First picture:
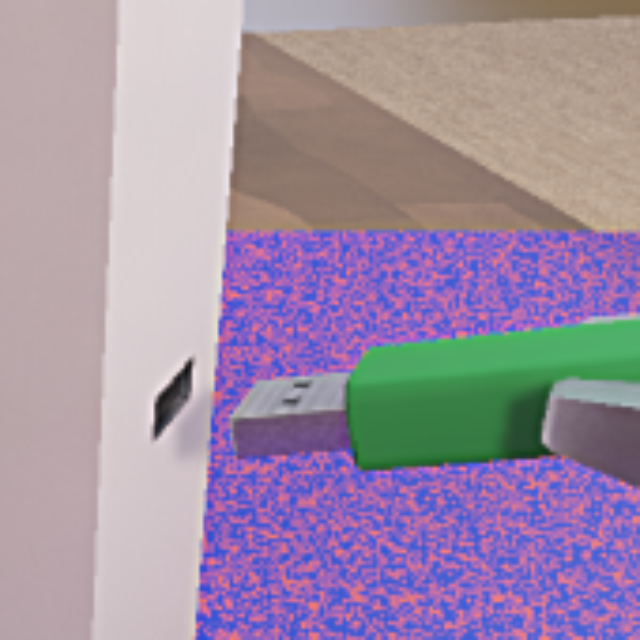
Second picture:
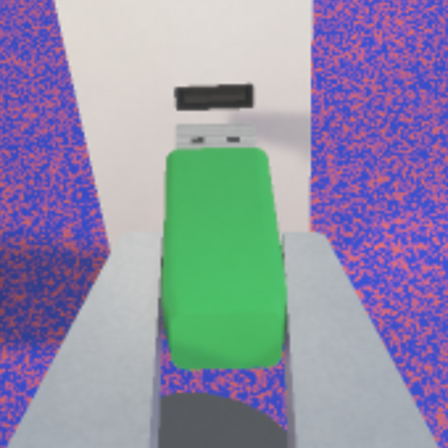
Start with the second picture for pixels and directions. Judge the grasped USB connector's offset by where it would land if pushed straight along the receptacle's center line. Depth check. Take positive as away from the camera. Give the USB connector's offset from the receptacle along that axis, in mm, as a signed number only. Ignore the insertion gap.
+0.8
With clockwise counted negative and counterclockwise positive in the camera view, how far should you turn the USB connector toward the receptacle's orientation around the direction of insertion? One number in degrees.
+3°
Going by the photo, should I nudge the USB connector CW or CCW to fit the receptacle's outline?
Nudge it 3° CCW.
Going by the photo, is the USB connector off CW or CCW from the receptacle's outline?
It's off 3° CW.
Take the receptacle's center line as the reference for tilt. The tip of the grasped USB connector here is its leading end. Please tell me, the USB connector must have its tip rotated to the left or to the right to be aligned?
To the right.
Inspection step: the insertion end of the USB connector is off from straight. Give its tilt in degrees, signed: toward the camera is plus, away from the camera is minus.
-16°
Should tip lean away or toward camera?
toward
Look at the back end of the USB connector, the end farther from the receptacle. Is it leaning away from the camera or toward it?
Toward it
